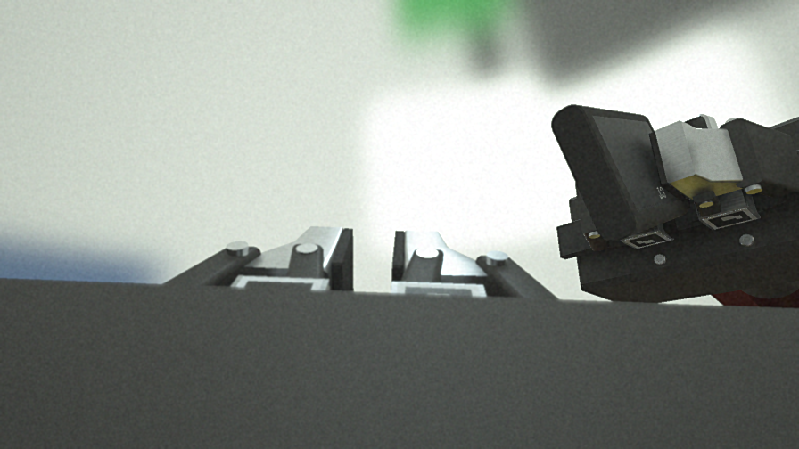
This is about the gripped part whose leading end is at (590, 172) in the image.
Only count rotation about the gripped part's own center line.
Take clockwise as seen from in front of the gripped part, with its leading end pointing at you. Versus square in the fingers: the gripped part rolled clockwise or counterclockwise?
counterclockwise
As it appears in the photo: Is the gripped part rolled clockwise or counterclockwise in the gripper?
counterclockwise
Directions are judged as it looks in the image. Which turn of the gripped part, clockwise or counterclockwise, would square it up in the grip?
clockwise
